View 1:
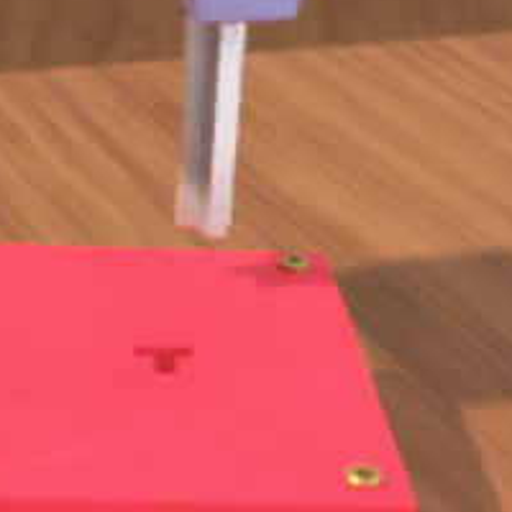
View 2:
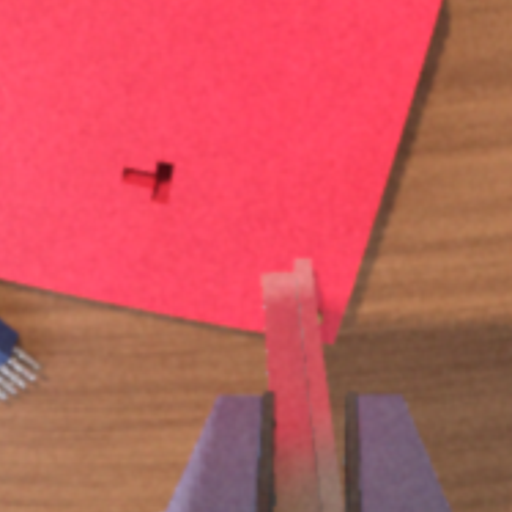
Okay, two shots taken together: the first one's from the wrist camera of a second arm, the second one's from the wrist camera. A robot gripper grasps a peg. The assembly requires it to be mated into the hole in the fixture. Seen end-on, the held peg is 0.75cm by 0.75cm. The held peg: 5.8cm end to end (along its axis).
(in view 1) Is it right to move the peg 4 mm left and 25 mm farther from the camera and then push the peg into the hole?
No. That move goes the wrong way. Swing the peg's rear end 5° closer to the camera, pivoting on its tip. Turn it 13° clockwise, as seen from its rear end. Shift the peg 4 mm left and 25 mm closer to the camera. Then slide it straight in.
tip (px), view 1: (207, 231)
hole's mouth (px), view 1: (165, 360)
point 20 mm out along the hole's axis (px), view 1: (177, 217)
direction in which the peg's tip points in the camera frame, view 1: [-0.02, 0.88, 0.47]
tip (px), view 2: (286, 277)
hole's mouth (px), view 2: (146, 179)
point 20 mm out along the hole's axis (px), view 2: (124, 258)
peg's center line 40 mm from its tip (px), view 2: (305, 481)
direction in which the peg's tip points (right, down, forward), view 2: [-0.08, -0.44, 0.90]
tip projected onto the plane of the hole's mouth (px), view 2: (287, 245)
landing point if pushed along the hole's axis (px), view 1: (202, 284)
